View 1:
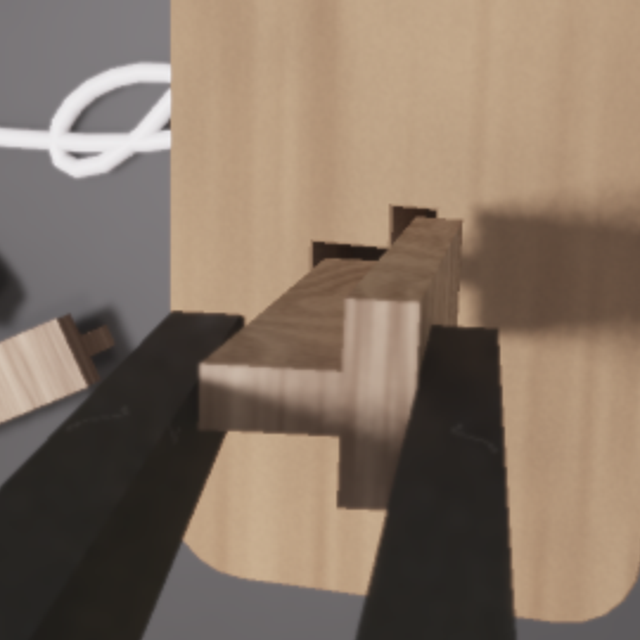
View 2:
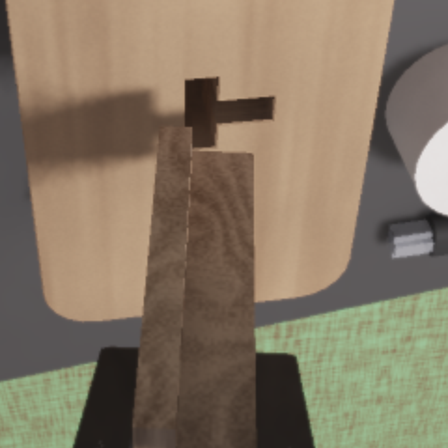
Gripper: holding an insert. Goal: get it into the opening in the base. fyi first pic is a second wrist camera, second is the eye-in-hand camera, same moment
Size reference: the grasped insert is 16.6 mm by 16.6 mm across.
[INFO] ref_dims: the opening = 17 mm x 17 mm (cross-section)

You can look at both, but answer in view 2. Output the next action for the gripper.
Swing the insert's tail end 11.7 deg right, pivoting on its leading end. Move the insert 6.5 mm right. Then guide it straight in.
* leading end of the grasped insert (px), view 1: (392, 282)
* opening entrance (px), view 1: (372, 267)
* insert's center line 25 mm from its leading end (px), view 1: (364, 322)
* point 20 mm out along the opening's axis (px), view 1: (317, 301)
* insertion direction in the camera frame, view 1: [0.18, -0.15, 0.97]
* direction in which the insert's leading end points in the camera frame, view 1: [-0.02, -0.11, 0.99]
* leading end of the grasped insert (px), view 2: (206, 161)
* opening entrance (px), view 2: (229, 112)
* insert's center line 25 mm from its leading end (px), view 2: (201, 272)
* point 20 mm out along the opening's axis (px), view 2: (250, 185)
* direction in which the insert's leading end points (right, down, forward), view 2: [0.02, -0.68, 0.73]
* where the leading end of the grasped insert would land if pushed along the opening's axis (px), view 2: (195, 120)
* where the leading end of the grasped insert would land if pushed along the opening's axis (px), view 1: (419, 264)
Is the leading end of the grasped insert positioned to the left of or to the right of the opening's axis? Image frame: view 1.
right
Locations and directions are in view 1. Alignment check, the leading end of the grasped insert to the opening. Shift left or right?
left
